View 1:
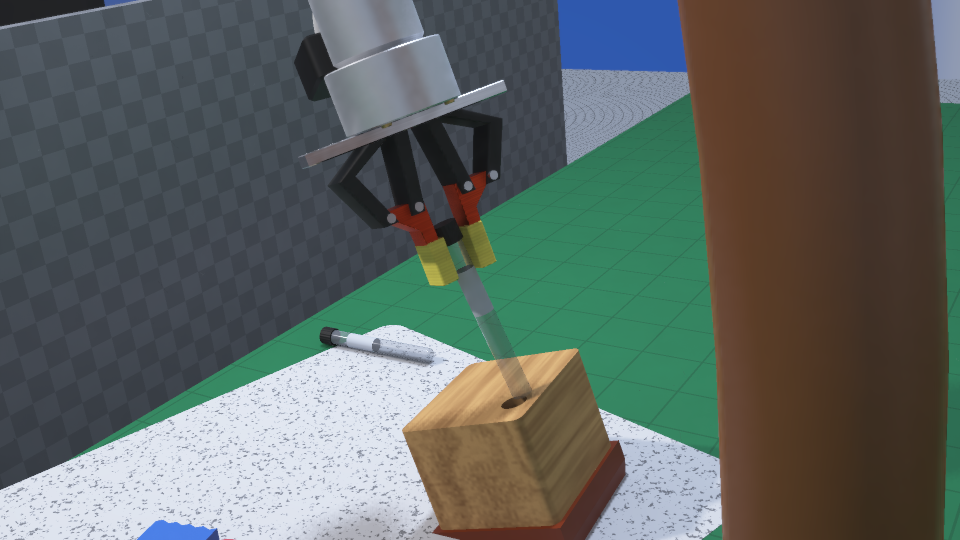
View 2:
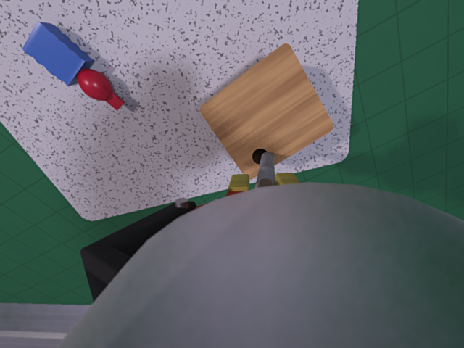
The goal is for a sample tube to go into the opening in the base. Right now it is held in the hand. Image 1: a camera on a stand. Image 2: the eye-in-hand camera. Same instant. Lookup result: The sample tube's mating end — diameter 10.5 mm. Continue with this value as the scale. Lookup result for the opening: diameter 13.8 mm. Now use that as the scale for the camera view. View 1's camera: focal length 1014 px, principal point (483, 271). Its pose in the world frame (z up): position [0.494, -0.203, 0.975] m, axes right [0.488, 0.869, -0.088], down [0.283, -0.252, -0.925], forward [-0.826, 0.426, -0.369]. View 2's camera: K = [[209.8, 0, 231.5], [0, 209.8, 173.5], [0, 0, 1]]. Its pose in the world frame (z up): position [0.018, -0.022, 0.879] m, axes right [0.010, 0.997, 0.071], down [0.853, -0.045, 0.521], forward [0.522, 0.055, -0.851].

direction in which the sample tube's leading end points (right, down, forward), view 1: [0.41, 0.88, 0.24]
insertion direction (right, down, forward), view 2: [0.09, -0.31, 0.95]
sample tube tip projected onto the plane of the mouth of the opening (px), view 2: (267, 157)
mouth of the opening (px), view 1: (514, 402)
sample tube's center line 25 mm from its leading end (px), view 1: (502, 351)
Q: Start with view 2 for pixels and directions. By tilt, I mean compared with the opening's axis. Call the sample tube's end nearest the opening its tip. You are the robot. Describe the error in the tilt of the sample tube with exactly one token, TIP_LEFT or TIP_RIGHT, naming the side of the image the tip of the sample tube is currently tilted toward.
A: TIP_RIGHT
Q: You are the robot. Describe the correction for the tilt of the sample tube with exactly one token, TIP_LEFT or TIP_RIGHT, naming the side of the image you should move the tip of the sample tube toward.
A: TIP_LEFT
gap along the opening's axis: 1.9 mm
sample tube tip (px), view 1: (522, 394)
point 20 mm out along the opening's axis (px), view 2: (261, 162)
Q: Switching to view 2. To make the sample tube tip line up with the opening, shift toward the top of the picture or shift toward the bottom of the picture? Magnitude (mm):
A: up, 0.8 mm
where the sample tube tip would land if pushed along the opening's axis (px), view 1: (524, 397)
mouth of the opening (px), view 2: (260, 156)
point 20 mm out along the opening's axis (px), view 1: (501, 366)
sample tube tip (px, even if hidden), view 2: (267, 158)
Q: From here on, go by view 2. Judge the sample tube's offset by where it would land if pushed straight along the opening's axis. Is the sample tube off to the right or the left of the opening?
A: It's off to the right.
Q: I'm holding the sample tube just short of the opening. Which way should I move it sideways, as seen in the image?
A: Left.
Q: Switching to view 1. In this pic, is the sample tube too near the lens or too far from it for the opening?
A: Too far
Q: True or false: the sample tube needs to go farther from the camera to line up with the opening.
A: False
